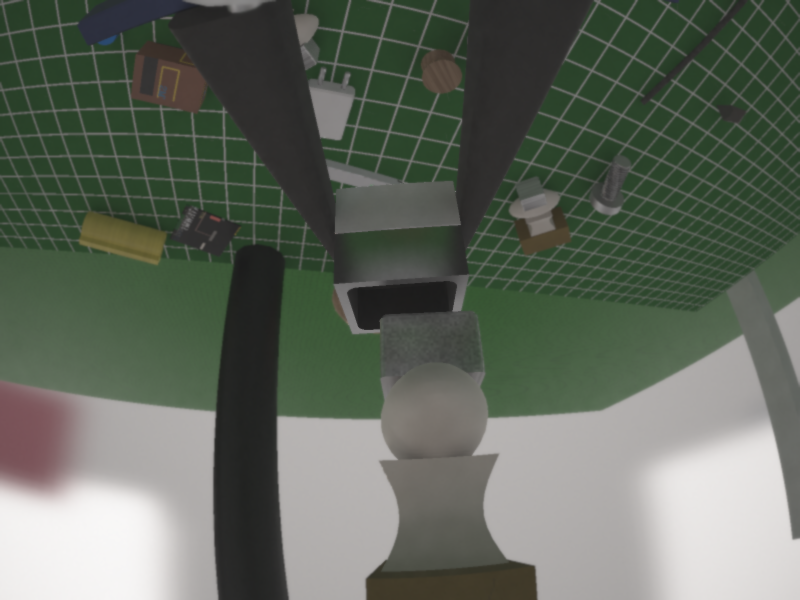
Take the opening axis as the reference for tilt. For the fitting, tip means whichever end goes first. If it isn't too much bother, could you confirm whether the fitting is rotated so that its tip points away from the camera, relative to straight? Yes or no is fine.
Yes
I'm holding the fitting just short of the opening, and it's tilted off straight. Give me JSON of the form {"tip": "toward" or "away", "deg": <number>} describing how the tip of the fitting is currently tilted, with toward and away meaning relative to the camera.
{"tip": "away", "deg": 6}
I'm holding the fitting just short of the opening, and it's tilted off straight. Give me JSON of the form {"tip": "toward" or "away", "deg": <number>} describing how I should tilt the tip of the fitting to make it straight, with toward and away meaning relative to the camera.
{"tip": "toward", "deg": 6}
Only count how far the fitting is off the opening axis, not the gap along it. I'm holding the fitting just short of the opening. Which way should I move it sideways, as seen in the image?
Left.
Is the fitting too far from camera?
Yes
